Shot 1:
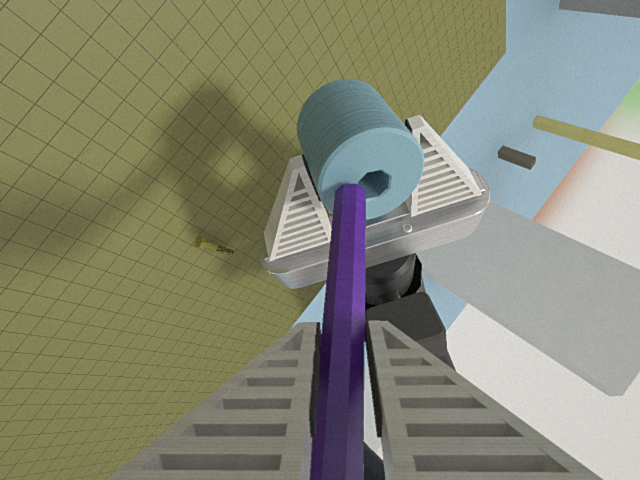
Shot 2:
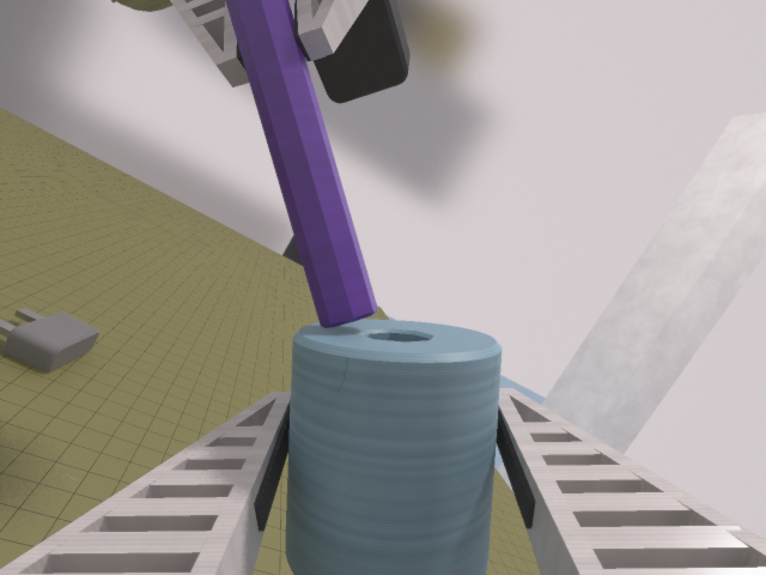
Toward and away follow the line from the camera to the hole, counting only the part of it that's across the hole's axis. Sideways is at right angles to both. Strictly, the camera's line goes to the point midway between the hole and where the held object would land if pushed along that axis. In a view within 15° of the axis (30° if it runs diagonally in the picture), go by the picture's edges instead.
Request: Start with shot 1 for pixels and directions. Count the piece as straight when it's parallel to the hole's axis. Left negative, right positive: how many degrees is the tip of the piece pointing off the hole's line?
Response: 18°
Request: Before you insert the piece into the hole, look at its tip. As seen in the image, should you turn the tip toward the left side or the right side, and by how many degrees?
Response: The left side, 18 degrees
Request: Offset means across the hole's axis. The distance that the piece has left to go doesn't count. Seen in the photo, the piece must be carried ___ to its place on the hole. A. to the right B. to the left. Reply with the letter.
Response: A
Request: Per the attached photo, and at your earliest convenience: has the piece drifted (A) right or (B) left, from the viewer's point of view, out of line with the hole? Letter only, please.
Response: B
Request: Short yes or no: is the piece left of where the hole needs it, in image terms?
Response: Yes
